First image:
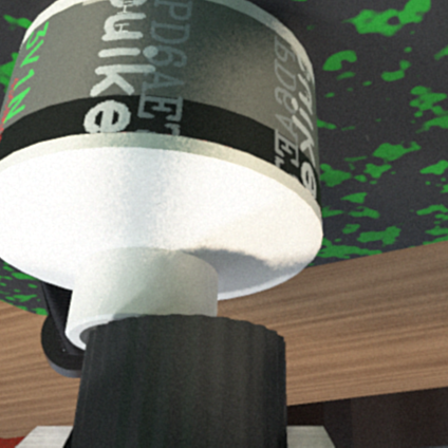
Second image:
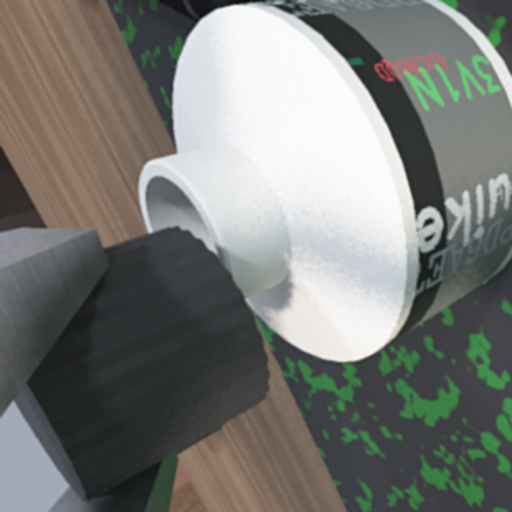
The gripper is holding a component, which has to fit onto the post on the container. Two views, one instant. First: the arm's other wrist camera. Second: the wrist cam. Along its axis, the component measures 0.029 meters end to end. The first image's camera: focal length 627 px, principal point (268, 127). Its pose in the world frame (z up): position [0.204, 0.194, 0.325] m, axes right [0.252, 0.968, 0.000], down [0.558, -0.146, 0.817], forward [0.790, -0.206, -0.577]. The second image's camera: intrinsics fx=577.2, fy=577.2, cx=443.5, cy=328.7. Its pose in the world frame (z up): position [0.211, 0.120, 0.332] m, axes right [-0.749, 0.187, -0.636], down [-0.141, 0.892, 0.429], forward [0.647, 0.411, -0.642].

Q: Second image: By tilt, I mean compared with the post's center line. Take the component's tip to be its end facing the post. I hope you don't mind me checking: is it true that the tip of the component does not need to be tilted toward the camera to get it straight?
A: Yes
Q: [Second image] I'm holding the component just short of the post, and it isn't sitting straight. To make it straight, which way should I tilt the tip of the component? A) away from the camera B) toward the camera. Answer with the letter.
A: A
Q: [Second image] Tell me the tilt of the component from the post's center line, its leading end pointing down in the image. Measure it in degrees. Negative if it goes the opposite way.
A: +1
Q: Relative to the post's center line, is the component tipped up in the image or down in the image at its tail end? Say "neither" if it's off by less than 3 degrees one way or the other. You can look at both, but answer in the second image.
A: neither
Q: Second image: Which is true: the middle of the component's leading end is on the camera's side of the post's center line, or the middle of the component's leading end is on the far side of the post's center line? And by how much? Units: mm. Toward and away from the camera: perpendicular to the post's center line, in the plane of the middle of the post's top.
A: 4.9 mm to the camera's side
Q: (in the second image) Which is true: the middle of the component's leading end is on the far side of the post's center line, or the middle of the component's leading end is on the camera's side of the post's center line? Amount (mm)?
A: 4.9 mm to the camera's side
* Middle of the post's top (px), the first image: (141, 340)
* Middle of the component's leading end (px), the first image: (187, 342)
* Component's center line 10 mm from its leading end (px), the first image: (183, 405)
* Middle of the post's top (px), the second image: (182, 240)
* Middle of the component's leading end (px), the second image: (212, 319)
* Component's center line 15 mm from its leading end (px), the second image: (125, 357)
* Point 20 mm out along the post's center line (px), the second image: (63, 282)
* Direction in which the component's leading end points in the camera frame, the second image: [0.66, -0.42, 0.62]
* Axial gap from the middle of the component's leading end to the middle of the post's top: 3.7 mm
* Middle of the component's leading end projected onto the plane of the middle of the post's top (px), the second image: (230, 310)
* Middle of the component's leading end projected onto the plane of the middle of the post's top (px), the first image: (189, 321)
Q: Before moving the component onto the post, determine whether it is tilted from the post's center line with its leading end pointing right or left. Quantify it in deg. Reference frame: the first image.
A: 0 degrees
